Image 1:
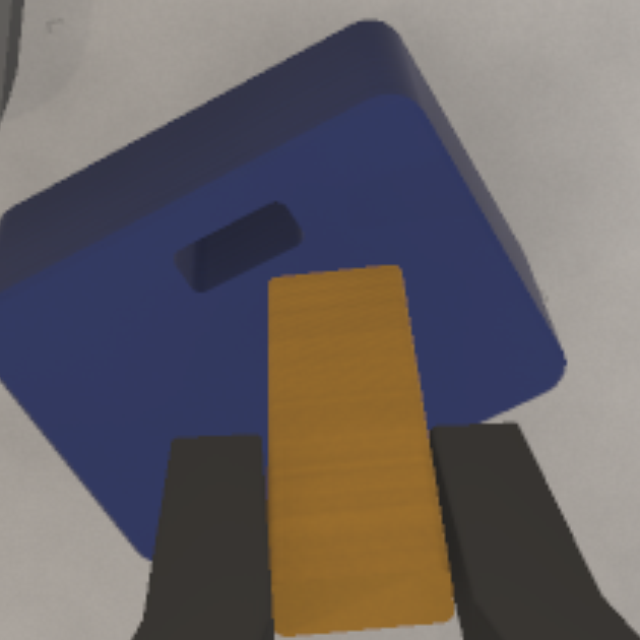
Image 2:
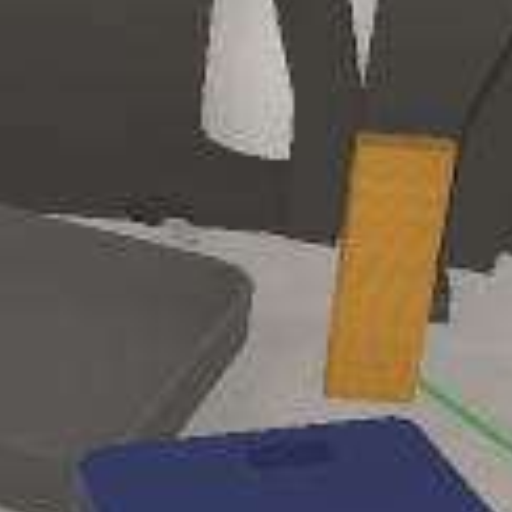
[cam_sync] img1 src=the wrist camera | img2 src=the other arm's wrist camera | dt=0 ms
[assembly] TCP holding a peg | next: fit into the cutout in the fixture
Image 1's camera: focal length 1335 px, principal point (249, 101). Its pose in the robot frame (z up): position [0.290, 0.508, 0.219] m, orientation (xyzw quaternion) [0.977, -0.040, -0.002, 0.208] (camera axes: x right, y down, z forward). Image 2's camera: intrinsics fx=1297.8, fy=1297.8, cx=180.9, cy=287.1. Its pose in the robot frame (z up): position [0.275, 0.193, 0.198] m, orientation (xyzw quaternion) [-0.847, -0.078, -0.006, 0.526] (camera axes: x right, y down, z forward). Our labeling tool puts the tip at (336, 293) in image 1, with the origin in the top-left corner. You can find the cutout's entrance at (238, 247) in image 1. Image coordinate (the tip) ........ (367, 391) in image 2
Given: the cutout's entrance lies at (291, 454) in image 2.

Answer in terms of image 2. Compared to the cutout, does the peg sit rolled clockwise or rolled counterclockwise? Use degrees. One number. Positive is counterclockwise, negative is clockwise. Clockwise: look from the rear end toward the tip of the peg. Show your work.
Across its tip, its midline runs from (322, 387) to (412, 395)
Matched to the cutout, that would run from (326, 397) to (408, 386)
So it's rolled about 22° clockwise
=> -22
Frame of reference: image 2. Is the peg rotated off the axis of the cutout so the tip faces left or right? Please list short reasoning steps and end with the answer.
Tip at (367, 391)
50 mm back along its center line: (403, 152)
If it were straight, that would be at (412, 150)
The difference has a component of 7.9 px left
At about 5.73 px/mm, that's 7.9 / 5.73 = 1.4 mm
Its rear end leans asin(1.4 / 50) = 2° that way, so its tip points right
=> right
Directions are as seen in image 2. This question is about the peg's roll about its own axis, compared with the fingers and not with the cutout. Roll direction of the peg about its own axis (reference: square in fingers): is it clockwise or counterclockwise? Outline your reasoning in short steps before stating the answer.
Across its tip, its midline runs from (322, 387) to (412, 395)
Square in the fingers, that would run from (323, 385) to (412, 398)
So it's rolled about 6° counterclockwise
=> counterclockwise
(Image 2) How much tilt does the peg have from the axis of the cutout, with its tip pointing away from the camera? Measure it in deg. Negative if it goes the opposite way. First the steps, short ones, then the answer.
If it were straight, the peg would be seen about 60° from end-on
It's seen about 58° from end-on
Its rear end leans 60 - 58 = 2° toward the camera, so its tip points away from the camera
=> 2
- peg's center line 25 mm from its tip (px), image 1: (346, 418)
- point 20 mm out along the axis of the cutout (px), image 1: (239, 327)
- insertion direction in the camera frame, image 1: [-0.01, -0.41, 0.91]
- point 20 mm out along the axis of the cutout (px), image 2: (304, 367)
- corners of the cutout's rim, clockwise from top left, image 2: (241, 447), (324, 438), (340, 460), (255, 470)
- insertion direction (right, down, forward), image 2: [-0.09, 0.89, 0.45]
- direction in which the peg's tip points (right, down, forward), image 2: [-0.06, 0.88, 0.47]
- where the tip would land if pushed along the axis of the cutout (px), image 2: (355, 460)
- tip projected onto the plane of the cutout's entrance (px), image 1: (328, 232)
